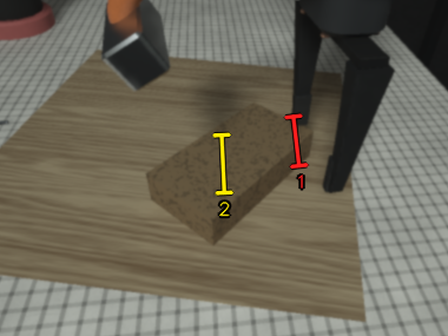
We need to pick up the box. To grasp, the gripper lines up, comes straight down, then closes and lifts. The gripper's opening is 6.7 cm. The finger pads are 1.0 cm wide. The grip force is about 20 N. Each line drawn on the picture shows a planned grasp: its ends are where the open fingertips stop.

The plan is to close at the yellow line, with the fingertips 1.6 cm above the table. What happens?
A finger hits the box on the way in.
